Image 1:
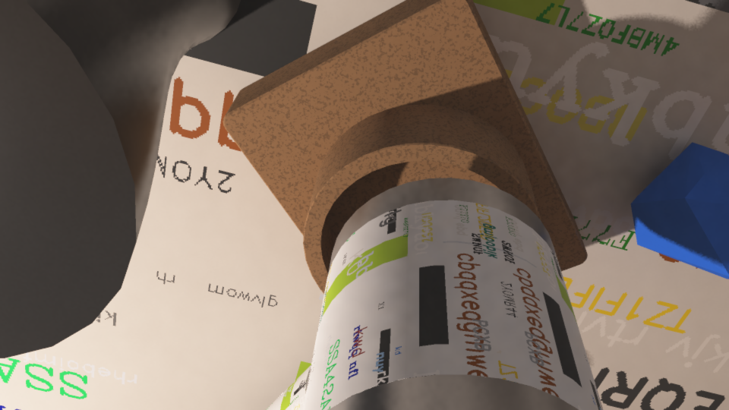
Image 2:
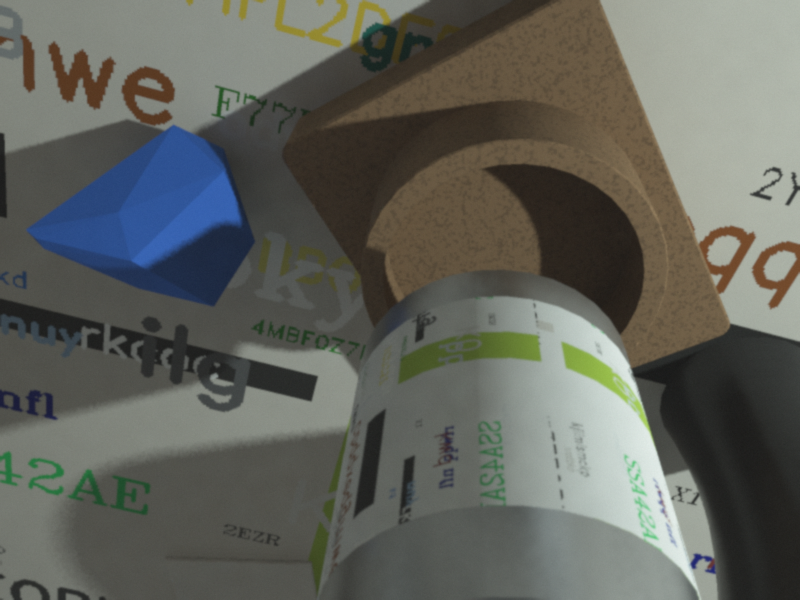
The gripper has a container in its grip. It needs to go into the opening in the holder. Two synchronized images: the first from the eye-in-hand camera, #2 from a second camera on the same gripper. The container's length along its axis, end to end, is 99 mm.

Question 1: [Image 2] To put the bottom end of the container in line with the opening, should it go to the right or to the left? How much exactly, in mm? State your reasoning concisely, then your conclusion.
Leading end at x=492, y=379, opening at x=511, y=284
Gap along the axis ≈ 25.1 mm
Pushed straight in, it lands at x=489, y=321
Its miss has a component of 24.8 px to the left
Scale that way ≈ 3.79 px/mm
Offset = 24.8 / 3.79 = 6.5 mm
=> right, 6.5 mm
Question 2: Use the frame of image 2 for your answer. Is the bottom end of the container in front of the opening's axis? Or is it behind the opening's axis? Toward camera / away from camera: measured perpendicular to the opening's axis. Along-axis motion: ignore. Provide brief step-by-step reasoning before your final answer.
Image 2: leading end at x=492, y=379, opening at x=511, y=284
Image 1: leading end at x=441, y=269, opening at x=421, y=250
Let g be the gap along the axis, d the offset away from image 2's camera, and s the offset to the right in image 2
s ≈ -6.6 mm
In image 2 it looks 22.4 mm out along the axis: 0.53 g + 0.85 d + 0.03 s = 22.4
In image 1 it looks 5.7 mm out along the axis: 0.6 g - 0.8 d + 0.06 s = 5.7
Solving: g = 24.9 mm, d = 11.1 mm
=> behind
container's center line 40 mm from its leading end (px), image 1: x=446, y=374
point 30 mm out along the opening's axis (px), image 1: x=422, y=310
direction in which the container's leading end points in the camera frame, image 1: [0.07, -0.54, 0.84]
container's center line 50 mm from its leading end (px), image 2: x=500, y=545
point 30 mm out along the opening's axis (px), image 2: x=518, y=353
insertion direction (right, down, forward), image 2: [0.07, -0.54, 0.84]
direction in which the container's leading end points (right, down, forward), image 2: [0.07, -0.54, 0.84]
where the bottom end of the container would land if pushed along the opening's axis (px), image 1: x=438, y=221
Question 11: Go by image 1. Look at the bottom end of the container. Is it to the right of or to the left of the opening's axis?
right
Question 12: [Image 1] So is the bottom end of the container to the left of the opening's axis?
no
